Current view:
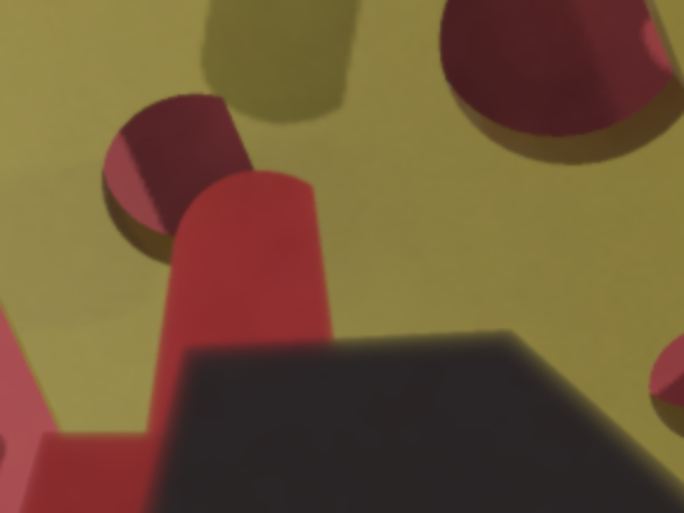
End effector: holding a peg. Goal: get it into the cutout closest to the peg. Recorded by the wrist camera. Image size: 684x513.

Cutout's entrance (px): (196, 182)
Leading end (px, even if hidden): (264, 259)
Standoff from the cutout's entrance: 11.7 mm
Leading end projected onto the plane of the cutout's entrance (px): (250, 177)

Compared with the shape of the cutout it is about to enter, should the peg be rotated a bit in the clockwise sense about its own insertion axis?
No

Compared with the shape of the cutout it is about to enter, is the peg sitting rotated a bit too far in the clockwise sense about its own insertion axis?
Yes

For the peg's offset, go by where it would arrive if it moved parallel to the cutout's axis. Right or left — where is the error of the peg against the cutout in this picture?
Right

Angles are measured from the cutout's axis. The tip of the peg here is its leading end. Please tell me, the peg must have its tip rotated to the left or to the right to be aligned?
To the left.

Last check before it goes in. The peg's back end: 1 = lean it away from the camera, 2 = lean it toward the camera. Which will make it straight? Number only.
1
